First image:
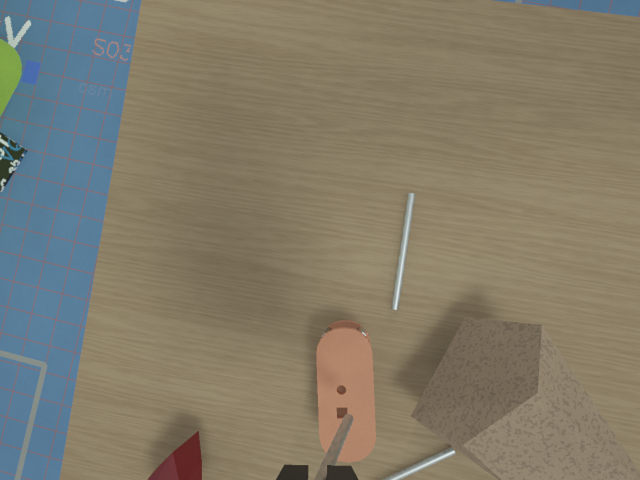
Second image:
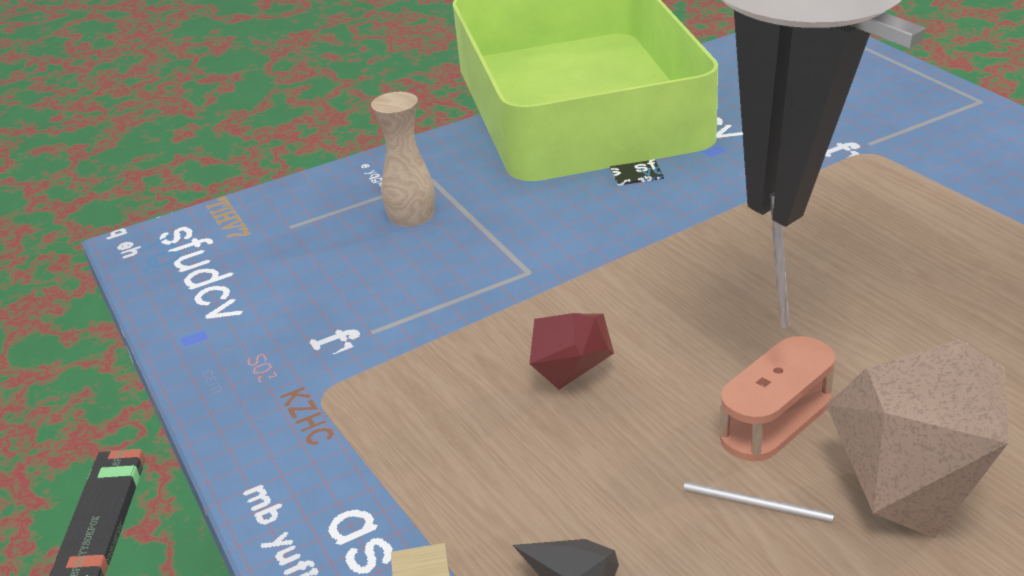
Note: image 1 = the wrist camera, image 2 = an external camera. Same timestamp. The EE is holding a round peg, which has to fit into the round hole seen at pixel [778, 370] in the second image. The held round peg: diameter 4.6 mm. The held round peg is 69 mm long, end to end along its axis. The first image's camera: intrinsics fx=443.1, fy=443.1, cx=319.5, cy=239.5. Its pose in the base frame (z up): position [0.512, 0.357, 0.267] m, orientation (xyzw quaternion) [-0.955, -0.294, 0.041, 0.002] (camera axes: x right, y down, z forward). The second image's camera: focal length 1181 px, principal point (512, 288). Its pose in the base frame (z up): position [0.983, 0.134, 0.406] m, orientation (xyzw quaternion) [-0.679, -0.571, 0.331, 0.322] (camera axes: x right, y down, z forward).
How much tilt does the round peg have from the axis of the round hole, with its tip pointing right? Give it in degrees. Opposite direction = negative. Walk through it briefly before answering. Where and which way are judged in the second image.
Tip at (784, 325)
50 mm back along its center line: (777, 231)
If it were straight, that would be at (790, 236)
The difference has a component of 13.0 px left
At about 2.27 px/mm, that's 13.0 / 2.27 = 5.7 mm
Its back end leans asin(5.7 / 50) = 7° that way, so its tip points right
So: 7
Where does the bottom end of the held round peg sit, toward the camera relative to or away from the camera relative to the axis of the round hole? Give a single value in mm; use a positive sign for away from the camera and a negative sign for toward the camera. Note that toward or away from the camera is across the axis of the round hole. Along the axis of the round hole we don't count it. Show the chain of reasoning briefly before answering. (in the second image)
The second image: tip at (784, 325), round hole at (778, 370)
The first image: tip at (348, 418), round hole at (341, 390)
Let g be the gap along the axis, d the offset away from the second image's camera, and s the offset to the right in the second image
s ≈ 1.6 mm
In the second image it looks 21.4 mm out along the axis: 0.78 g + 0.63 d = 21.4
In the first image it looks 12.1 mm out along the axis: 0.29 g - 0.72 d - 0.63 s = 12.1
Solving: g = 31.8 mm, d = -5.4 mm
So: -5.4
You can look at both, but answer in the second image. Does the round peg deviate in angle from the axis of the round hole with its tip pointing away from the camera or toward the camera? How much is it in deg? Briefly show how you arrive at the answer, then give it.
If it were straight, the round peg would be seen about 53° from end-on
It's seen about 58° from end-on
Its back end leans 58 - 53 = 5° away from the camera, so its tip points toward the camera
So: 5° toward
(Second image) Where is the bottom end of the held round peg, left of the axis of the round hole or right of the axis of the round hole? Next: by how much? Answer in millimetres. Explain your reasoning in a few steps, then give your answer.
Tip at (784, 325), round hole at (778, 370)
Gap along the axis ≈ 31.8 mm
Pushed straight in, it lands at (781, 377)
Its miss has a component of 3.3 px right
Scale that way ≈ 2.09 px/mm
Offset = 3.3 / 2.09 = 1.6 mm
So: 1.6 mm right
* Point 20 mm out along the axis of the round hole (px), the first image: (340, 402)
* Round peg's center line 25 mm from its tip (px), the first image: (338, 440)
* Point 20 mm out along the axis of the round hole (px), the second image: (780, 338)
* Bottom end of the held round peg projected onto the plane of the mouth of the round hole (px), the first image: (349, 396)
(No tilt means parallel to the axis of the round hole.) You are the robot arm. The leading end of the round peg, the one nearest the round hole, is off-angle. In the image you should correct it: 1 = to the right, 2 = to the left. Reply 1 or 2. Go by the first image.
2
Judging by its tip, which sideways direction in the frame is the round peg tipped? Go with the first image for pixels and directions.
Right
